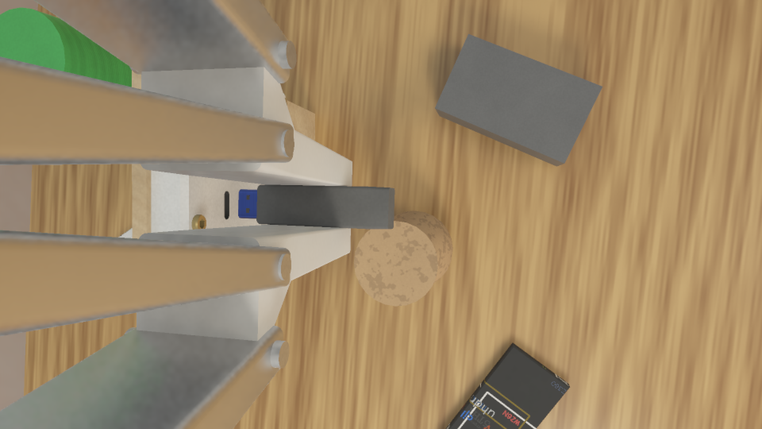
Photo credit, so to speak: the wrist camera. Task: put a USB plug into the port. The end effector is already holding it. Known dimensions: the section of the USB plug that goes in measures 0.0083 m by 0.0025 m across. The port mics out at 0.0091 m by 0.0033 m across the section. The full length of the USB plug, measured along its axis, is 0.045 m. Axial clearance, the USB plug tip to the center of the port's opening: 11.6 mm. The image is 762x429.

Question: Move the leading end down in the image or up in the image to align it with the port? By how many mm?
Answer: Down, 1 mm

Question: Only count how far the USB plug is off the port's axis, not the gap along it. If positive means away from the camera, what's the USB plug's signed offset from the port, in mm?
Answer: -13 mm

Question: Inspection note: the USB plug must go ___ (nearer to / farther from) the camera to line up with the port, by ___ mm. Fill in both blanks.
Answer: Farther from, 13 mm

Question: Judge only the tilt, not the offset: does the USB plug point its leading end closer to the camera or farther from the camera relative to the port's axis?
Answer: Farther

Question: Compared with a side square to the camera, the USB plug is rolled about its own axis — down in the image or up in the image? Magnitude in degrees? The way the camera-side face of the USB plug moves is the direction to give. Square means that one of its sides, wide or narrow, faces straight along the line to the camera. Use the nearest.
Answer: 0°
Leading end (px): x=240, y=203
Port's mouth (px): x=226, y=205
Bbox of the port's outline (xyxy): [224, 191, 229, 219]
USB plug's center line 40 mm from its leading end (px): x=373, y=207
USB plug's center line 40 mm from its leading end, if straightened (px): x=377, y=207
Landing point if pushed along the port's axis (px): x=203, y=202
